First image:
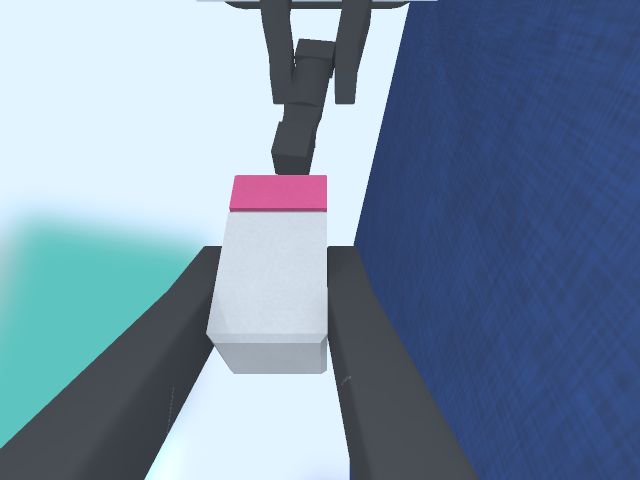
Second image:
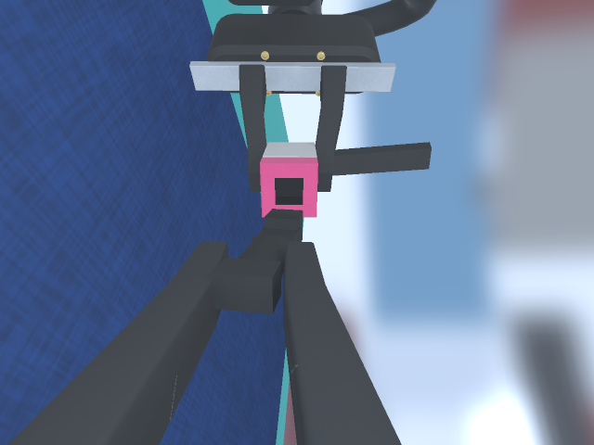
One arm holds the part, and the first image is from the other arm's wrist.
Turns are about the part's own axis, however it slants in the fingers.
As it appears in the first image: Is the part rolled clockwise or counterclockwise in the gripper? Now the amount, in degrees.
1° counterclockwise
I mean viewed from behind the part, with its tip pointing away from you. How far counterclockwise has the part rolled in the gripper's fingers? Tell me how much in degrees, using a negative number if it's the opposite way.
-1
